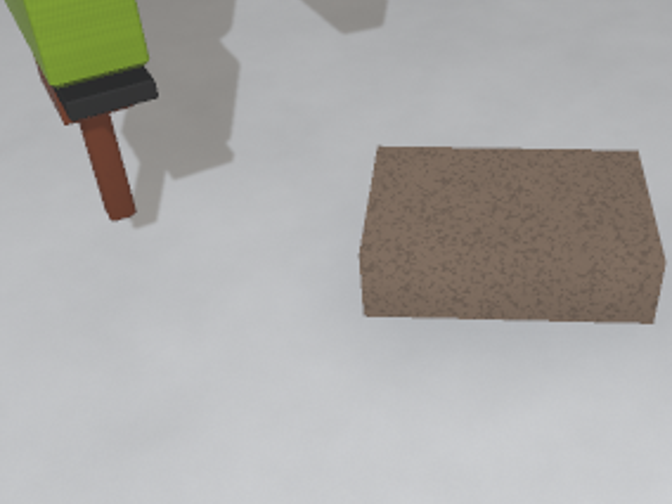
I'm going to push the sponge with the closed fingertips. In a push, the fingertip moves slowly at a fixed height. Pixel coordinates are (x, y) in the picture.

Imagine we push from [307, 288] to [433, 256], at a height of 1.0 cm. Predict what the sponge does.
It slides along with almost no turn.
